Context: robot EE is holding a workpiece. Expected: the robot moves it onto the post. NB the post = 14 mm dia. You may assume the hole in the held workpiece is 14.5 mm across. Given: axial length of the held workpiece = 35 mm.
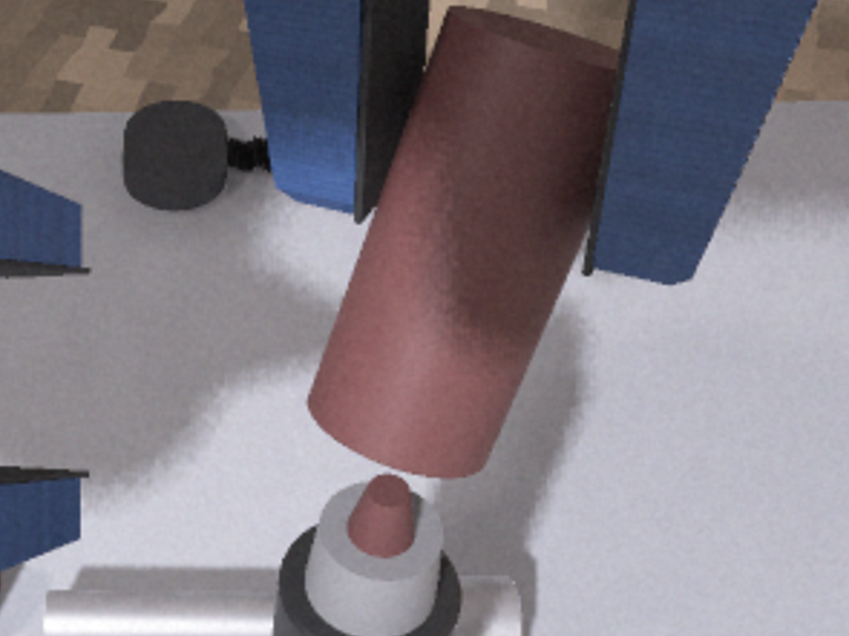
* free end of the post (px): (389,490)
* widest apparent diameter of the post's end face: 43 px
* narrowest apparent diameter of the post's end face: 33 px
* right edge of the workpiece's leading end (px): (485,462)
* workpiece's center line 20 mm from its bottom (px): (479,219)
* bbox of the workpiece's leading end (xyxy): [306, 386, 485, 480]
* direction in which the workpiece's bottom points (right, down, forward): [-0.24, 0.86, 0.44]
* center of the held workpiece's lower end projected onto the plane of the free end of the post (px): (374,533)

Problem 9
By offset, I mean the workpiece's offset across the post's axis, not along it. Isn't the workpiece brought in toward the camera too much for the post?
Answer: Yes

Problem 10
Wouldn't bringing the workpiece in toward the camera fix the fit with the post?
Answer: No

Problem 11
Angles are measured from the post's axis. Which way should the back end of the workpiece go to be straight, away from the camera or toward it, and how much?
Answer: Toward the camera, 26 degrees.

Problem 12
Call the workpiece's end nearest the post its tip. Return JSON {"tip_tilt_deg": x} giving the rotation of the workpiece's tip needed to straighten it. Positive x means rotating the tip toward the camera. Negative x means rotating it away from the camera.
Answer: {"tip_tilt_deg": -26}

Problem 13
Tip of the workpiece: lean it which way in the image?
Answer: Right

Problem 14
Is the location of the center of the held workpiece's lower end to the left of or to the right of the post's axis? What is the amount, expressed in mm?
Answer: left, 0.5 mm
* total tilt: 28 deg
